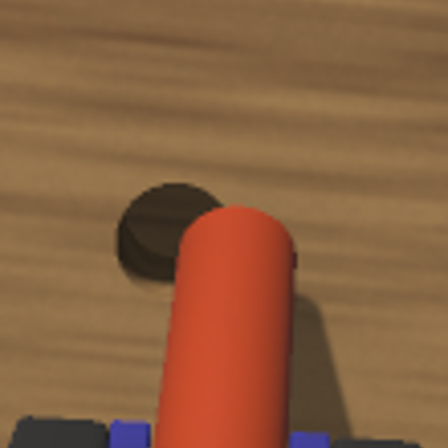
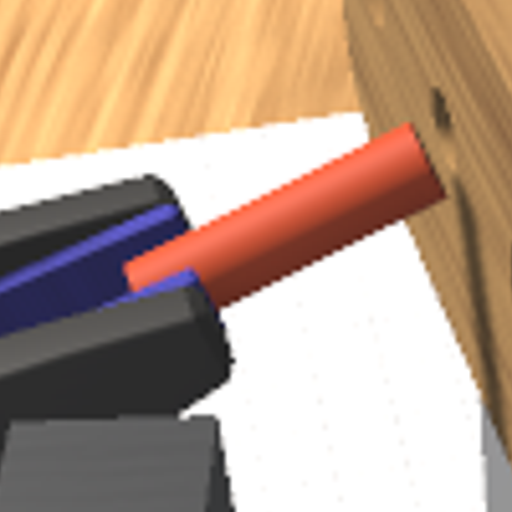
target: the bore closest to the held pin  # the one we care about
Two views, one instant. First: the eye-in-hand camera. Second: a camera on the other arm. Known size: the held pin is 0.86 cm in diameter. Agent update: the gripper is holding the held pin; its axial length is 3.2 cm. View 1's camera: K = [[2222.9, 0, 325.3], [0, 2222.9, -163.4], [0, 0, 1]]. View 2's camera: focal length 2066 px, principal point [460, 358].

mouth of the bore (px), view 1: [175, 242]
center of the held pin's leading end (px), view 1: [237, 256]
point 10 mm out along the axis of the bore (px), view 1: [173, 277]
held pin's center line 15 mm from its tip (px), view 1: [226, 383]
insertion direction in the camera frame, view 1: [-0.05, -0.06, 1.00]
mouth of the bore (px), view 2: [444, 128]
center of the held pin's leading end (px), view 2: [428, 159]
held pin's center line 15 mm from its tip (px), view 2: [296, 225]
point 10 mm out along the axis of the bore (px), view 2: [349, 148]
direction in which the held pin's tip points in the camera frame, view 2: [0.90, -0.44, -0.08]
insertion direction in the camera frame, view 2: [0.96, -0.23, 0.18]
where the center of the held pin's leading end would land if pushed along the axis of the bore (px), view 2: [456, 153]
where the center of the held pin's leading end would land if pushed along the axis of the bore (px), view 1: [237, 246]
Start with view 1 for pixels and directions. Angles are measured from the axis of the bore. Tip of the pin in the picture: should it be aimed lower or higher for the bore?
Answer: lower
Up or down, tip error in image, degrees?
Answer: Up 19.2°
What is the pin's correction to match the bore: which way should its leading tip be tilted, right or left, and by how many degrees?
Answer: Left, 3.5 degrees
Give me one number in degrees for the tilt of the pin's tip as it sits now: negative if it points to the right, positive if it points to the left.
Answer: -3.5°
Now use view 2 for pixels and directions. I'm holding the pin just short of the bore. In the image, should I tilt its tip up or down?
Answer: Down
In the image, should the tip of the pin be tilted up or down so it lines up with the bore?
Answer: down
